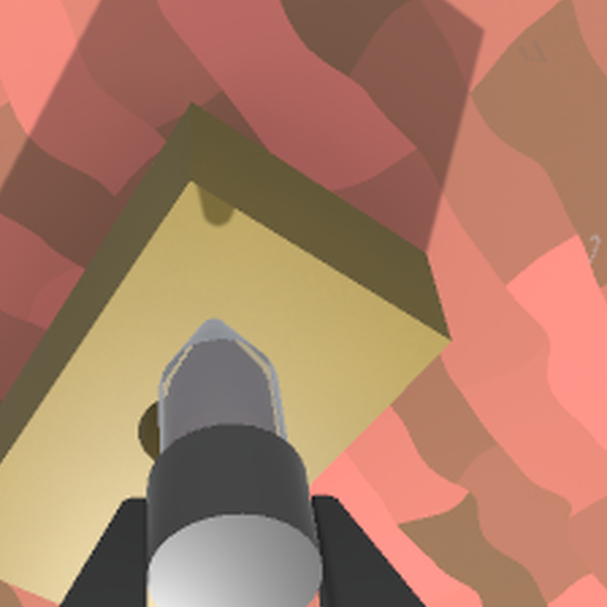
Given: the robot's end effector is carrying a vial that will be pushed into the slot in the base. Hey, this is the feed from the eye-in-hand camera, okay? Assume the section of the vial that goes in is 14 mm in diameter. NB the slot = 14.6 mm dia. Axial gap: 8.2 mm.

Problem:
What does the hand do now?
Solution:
Tilt the vial's back end 2 degrees to the left, pivoting on its leading end. Move the vial 0.35 cm to the left and 2.30 cm away from the viewer. Then slide it straight in.
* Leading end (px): [213, 330]
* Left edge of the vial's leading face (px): [199, 331]
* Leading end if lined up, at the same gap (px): [187, 469]
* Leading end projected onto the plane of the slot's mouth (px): [213, 295]
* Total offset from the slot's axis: 2.33 cm
